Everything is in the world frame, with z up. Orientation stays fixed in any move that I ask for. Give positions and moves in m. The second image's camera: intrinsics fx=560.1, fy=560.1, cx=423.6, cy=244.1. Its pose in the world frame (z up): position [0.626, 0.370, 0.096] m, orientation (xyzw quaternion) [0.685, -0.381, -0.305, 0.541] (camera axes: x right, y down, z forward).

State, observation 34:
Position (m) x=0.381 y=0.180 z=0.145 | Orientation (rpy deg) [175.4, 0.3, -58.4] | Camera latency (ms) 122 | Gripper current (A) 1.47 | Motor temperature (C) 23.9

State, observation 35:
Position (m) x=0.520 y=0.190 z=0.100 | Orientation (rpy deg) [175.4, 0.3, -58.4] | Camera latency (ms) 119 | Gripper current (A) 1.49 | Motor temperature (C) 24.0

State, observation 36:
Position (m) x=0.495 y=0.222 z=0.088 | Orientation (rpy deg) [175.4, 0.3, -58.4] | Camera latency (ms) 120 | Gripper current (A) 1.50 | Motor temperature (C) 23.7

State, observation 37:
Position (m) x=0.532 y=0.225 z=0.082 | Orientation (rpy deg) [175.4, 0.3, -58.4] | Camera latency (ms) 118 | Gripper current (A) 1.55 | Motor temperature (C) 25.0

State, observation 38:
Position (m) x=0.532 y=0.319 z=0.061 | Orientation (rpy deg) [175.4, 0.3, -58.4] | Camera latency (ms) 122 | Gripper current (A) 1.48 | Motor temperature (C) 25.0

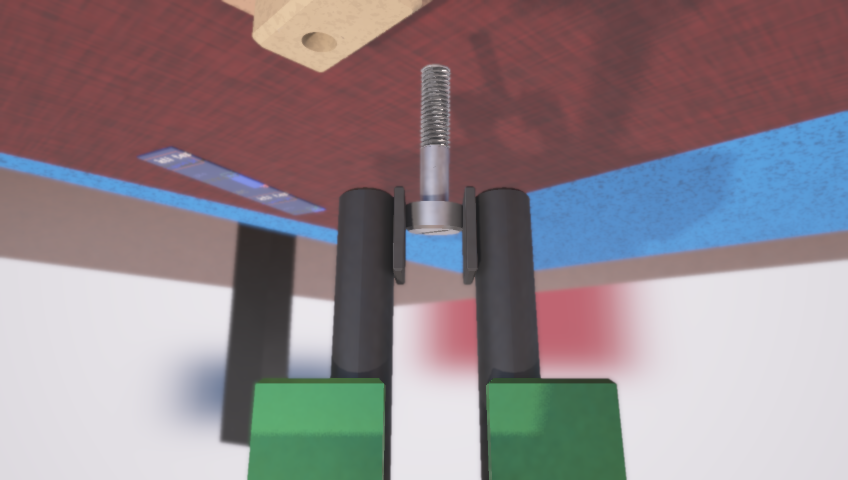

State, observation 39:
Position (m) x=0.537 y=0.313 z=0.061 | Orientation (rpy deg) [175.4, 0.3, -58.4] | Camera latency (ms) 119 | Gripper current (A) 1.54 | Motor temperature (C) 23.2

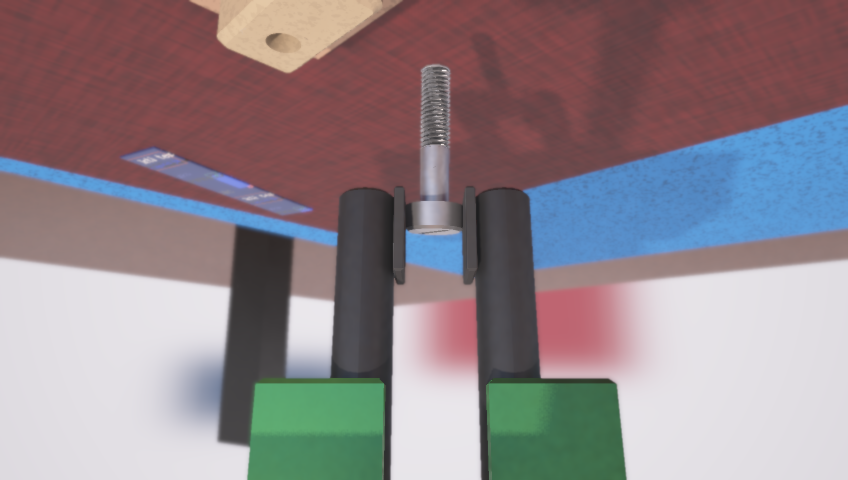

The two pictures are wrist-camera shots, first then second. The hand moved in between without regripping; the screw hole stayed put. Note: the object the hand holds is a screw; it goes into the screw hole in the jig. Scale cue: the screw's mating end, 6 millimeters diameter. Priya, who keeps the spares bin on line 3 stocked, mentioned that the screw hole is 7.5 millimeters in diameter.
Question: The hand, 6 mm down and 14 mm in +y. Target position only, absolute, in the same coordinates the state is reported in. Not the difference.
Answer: x=0.537 y=0.327 z=0.055

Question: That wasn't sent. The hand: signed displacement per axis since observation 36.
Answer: x=0.042 y=0.091 z=-0.027
